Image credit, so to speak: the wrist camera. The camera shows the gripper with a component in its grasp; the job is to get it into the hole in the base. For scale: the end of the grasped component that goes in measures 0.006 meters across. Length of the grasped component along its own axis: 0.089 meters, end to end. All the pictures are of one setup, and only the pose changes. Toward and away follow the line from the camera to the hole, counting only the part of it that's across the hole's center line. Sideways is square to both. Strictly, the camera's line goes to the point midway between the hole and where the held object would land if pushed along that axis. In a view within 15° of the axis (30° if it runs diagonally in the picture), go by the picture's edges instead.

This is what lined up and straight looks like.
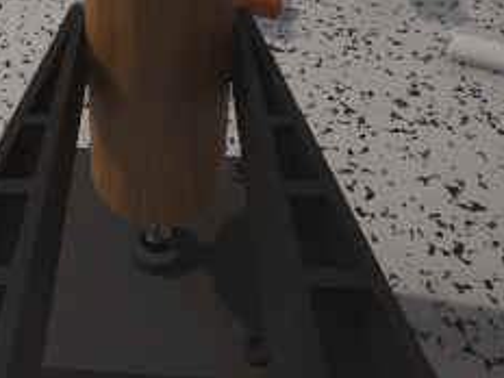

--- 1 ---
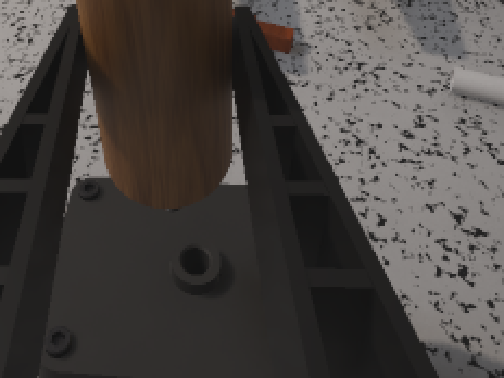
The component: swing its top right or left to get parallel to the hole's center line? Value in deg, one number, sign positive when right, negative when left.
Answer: +3
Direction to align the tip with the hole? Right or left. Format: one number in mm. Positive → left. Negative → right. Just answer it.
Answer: -6.0
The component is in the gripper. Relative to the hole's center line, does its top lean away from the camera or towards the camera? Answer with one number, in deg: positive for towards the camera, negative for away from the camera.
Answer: +11

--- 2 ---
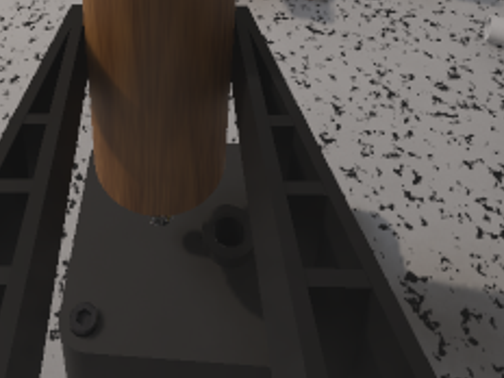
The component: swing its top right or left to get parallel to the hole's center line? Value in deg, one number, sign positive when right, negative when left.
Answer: +1
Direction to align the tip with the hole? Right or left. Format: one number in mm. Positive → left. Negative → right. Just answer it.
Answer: -16.0
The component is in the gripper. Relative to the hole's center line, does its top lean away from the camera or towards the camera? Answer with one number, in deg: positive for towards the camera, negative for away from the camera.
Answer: 0

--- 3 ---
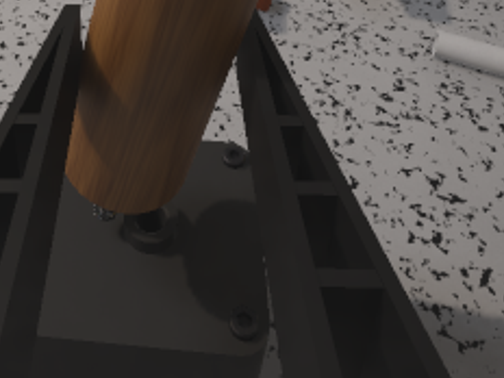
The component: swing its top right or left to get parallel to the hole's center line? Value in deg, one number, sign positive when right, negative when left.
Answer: -10
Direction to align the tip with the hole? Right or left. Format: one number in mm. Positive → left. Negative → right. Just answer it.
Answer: -10.5
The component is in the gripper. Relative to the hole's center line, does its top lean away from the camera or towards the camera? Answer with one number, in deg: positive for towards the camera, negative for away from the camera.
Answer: +4

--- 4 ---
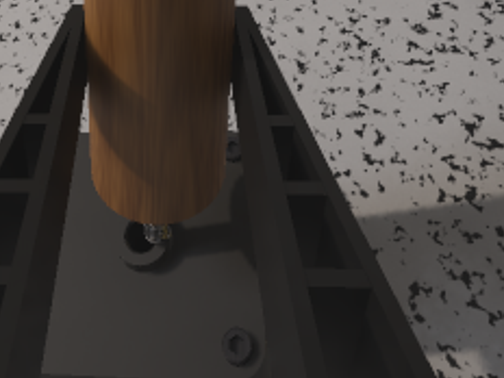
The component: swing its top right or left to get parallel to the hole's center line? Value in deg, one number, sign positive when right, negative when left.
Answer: -15
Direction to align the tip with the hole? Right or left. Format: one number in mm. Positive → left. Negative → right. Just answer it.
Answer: +3.3
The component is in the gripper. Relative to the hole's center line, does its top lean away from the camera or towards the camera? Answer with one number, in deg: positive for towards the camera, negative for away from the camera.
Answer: -9

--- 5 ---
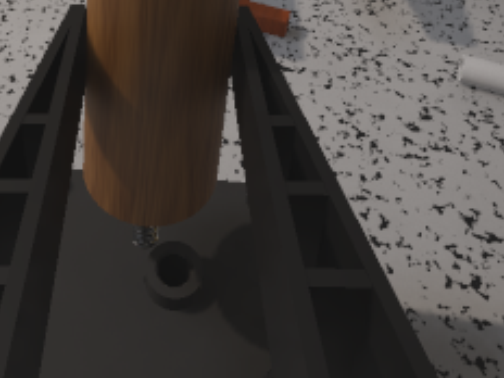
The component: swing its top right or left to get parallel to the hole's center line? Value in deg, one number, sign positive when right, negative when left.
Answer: -2
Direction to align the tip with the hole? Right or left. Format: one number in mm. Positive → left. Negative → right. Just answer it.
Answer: -6.7
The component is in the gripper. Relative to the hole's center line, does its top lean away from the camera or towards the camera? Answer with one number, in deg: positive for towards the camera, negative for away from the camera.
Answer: -1

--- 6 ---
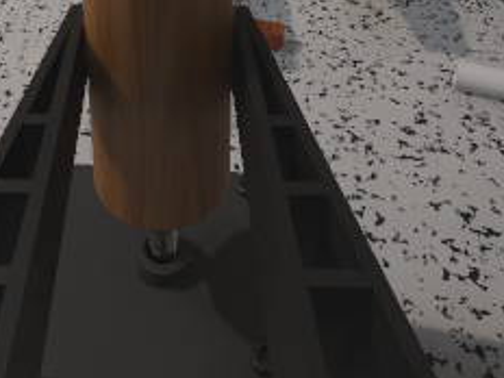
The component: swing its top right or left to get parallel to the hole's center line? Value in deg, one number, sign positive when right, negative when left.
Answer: +2
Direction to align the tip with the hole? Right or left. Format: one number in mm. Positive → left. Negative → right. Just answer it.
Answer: +0.3
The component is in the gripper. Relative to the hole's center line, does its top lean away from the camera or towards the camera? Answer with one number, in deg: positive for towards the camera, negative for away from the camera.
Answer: +2

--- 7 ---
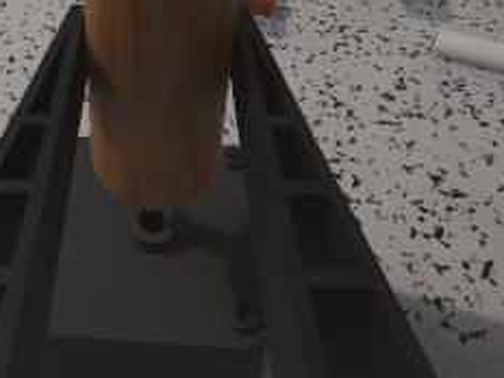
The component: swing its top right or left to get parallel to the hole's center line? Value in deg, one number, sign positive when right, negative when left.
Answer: -1
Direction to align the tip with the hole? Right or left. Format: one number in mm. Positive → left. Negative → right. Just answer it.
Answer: 0.0
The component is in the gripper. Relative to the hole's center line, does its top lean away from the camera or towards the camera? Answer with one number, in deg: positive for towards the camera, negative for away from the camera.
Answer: +9
